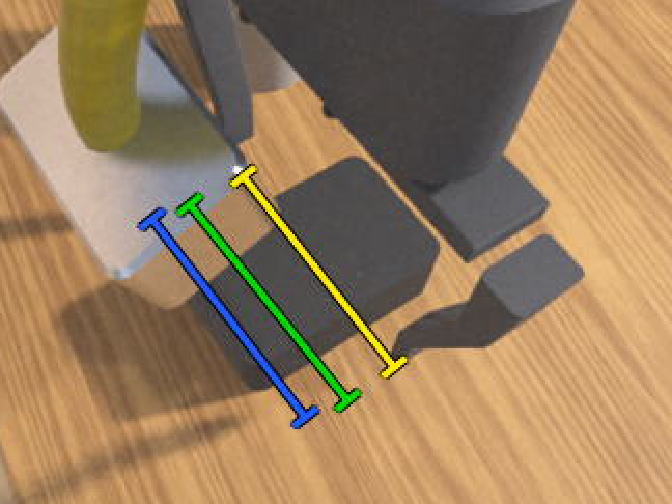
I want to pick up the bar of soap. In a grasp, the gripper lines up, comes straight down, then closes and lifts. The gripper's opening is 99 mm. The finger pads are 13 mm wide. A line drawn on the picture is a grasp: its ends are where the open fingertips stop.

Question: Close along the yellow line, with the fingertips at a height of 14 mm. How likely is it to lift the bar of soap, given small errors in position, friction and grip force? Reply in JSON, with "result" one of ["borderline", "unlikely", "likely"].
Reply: {"result": "likely"}
